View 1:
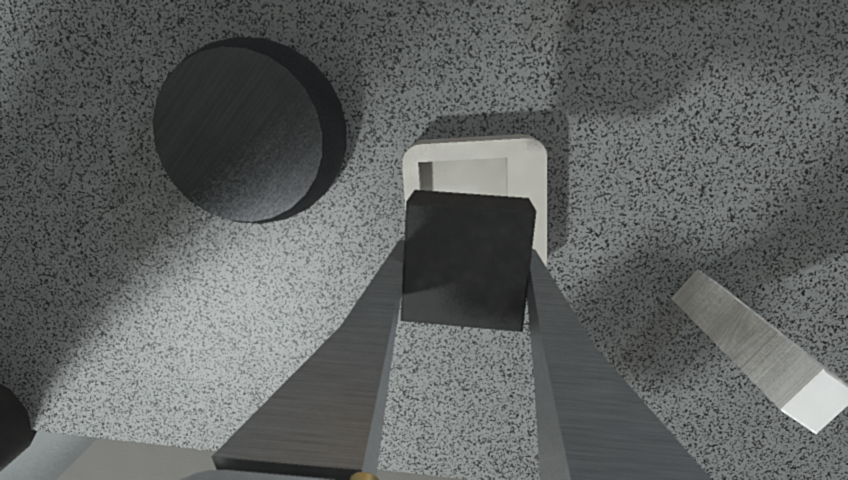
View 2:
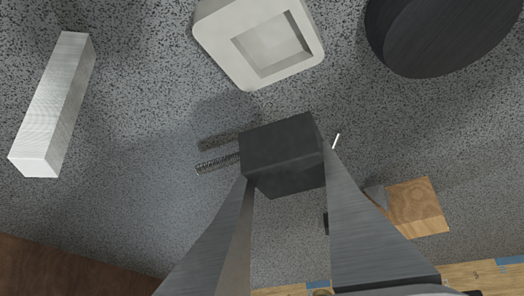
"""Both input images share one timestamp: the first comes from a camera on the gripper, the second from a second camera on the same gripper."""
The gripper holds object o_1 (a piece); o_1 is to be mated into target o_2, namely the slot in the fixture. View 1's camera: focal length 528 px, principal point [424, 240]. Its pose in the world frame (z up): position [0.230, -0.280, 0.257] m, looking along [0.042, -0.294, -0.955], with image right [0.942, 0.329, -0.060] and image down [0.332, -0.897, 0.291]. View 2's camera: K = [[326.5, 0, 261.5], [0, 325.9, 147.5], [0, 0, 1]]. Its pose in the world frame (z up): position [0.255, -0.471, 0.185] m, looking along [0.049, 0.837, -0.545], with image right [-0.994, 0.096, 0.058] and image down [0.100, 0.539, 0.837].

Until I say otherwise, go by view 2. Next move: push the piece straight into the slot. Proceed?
Not yet. Swing the piece's tail end 3° to the left, pivoting on its leading end. Turn it 7° anticlockwise, as seen from its tail end. Then slide it straight in.

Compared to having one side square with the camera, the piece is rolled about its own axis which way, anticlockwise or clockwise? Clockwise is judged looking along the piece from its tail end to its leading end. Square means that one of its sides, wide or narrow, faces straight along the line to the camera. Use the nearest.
anticlockwise

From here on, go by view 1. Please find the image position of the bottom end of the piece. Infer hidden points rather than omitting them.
[466, 247]

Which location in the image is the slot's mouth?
[464, 203]

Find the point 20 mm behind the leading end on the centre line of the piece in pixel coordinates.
[465, 265]

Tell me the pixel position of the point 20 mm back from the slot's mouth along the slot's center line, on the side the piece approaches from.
[464, 213]

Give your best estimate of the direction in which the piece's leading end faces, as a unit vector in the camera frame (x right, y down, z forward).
[0.09, -0.25, 0.97]

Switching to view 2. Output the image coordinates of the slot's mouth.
[273, 48]

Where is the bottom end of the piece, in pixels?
[284, 139]

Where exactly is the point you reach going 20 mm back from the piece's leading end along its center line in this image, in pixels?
[290, 173]

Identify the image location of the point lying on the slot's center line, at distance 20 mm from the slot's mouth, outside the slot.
[275, 70]

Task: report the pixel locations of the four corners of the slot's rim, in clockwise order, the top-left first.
[229, 39], [289, 9], [314, 56], [260, 79]

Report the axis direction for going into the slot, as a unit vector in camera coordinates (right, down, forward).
[-0.06, -0.84, 0.54]

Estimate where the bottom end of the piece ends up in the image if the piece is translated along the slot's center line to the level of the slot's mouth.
[273, 49]

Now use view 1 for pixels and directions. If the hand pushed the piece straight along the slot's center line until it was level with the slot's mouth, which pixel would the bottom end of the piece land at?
[464, 201]
